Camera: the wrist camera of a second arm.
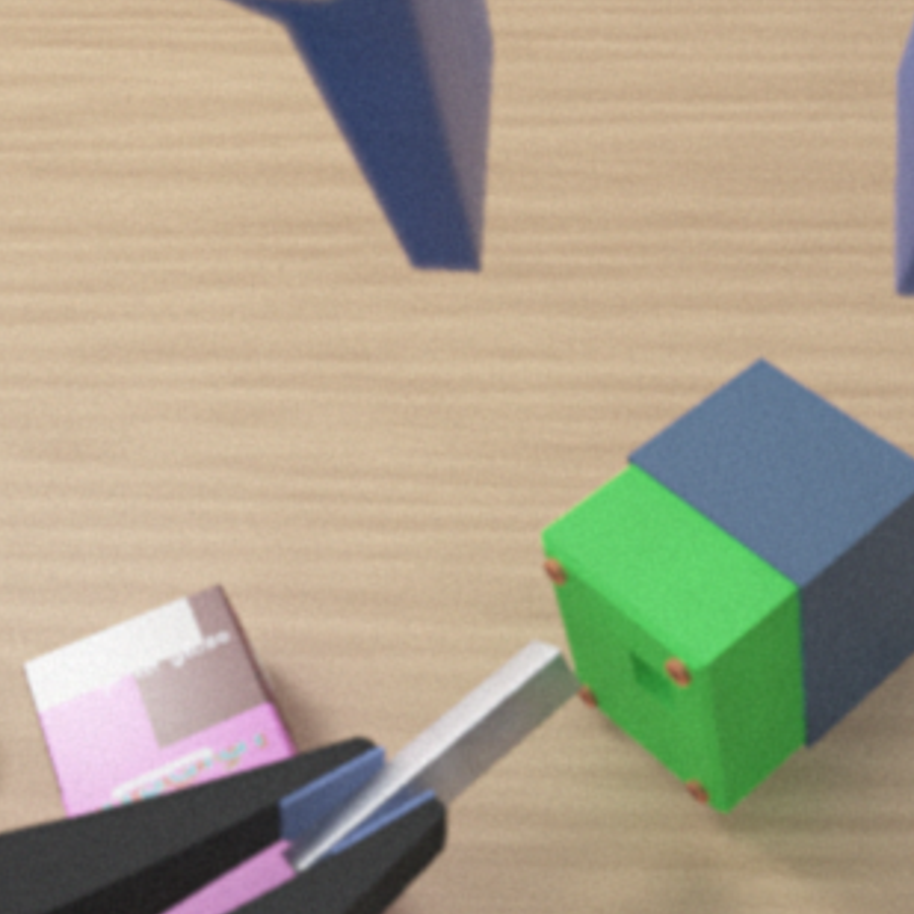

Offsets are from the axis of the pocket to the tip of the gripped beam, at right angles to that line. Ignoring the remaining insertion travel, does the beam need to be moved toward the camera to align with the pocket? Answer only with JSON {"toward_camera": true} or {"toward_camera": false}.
{"toward_camera": true}
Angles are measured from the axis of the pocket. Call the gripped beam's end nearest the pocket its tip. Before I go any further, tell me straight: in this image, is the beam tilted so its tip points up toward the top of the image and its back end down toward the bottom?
Yes
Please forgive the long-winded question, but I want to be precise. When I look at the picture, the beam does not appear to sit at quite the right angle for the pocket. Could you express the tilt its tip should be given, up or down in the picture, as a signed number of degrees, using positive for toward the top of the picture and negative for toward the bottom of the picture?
-2°
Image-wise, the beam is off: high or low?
High
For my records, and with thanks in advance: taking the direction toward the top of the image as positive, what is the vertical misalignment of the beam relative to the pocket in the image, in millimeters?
+14 mm
